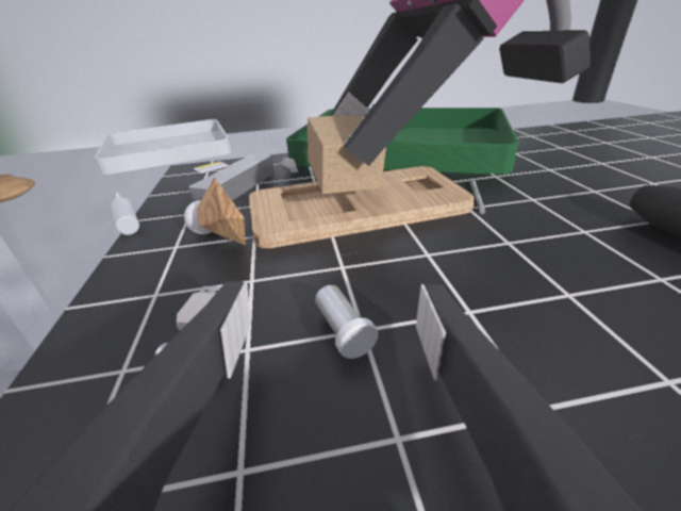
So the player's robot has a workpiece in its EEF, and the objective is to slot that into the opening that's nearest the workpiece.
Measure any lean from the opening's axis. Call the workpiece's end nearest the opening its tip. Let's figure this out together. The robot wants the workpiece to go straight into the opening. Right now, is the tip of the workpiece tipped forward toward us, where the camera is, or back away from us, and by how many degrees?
Back away from us, 8 degrees.
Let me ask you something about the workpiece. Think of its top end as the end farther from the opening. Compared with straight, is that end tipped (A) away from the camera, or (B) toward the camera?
B
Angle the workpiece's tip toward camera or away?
toward
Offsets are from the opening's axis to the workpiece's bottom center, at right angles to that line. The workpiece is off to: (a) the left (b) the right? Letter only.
b
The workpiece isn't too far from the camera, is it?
Yes, it is.
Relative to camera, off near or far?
Far
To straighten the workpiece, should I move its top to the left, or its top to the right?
Top to the left
